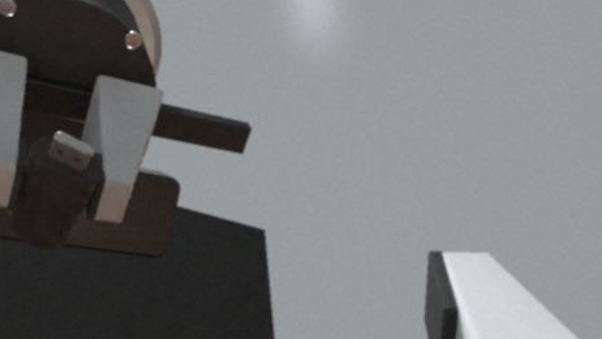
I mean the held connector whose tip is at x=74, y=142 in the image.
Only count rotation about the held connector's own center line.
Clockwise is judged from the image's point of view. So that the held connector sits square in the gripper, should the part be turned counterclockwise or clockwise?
Counterclockwise

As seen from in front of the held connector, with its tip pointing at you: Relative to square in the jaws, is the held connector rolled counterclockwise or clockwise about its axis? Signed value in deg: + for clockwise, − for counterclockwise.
+19

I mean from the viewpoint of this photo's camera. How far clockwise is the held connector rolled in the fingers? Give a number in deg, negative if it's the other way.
+19

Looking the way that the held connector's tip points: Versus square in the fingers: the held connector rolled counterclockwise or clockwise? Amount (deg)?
Counterclockwise, 19 degrees
